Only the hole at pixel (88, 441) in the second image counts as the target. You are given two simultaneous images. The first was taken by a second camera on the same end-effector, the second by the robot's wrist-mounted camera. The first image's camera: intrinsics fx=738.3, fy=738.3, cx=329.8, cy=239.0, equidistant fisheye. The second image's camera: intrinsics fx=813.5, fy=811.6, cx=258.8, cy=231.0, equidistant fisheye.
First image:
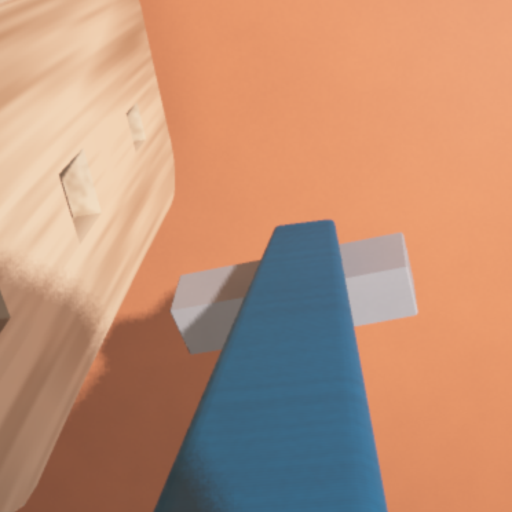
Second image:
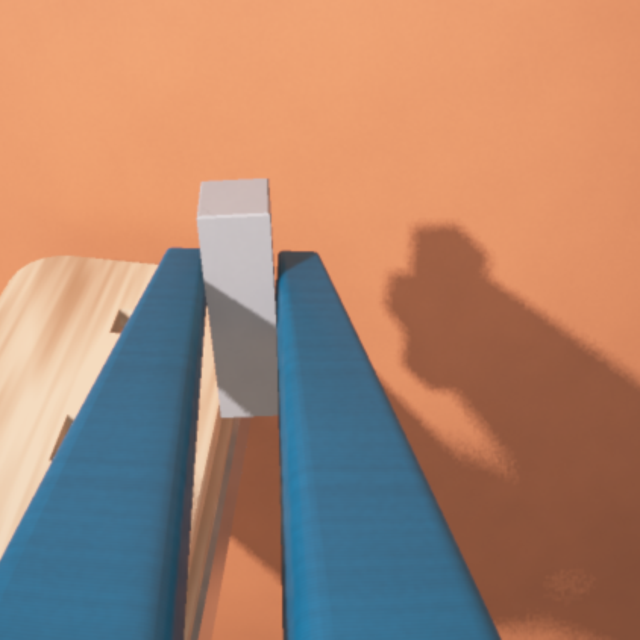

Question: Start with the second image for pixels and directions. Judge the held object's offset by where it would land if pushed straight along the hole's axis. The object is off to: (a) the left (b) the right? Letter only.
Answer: b
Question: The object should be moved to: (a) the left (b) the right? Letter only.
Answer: a
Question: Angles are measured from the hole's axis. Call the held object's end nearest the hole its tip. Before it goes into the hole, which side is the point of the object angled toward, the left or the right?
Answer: It's angled toward the right.
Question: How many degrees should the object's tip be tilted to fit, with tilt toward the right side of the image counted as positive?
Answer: -5.2°
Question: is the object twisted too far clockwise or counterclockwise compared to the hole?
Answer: counterclockwise
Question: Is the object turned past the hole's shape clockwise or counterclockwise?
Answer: counterclockwise
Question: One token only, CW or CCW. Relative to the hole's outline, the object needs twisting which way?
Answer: CW
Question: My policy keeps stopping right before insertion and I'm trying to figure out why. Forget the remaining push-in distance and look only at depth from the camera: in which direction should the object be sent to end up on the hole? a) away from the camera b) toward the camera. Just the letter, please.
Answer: b
